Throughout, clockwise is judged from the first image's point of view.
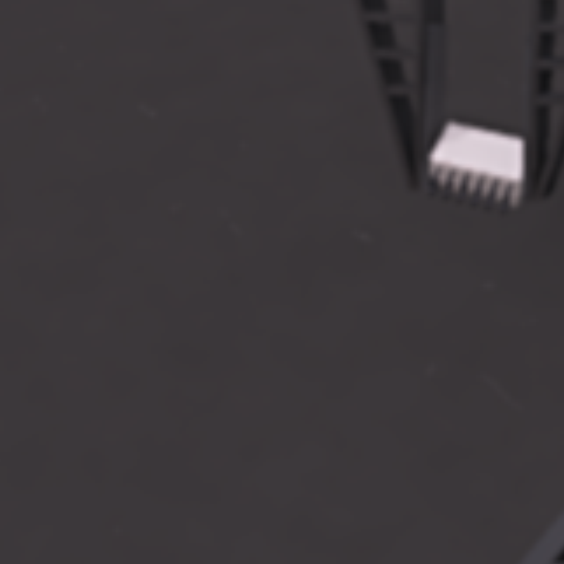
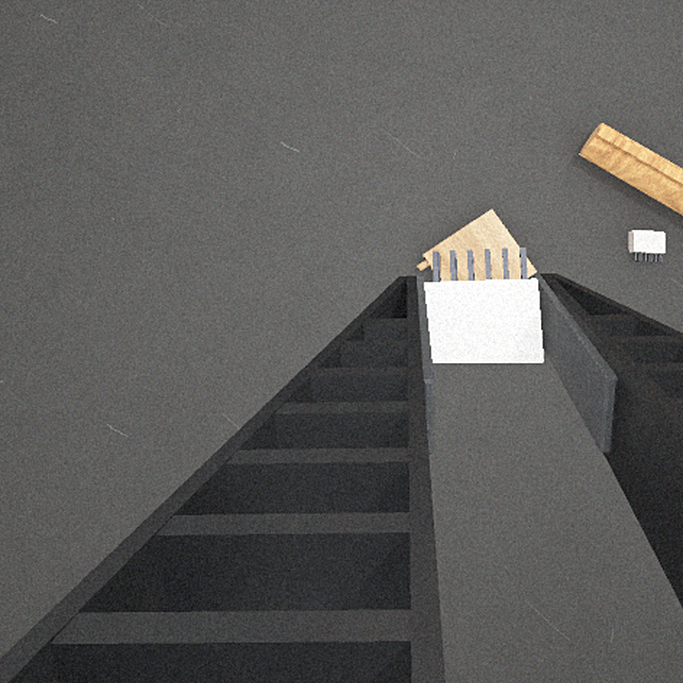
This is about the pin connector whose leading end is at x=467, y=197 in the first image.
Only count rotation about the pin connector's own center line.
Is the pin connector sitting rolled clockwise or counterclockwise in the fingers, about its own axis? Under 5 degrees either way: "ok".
clockwise
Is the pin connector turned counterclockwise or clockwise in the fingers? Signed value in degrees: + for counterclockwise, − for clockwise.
-10.2
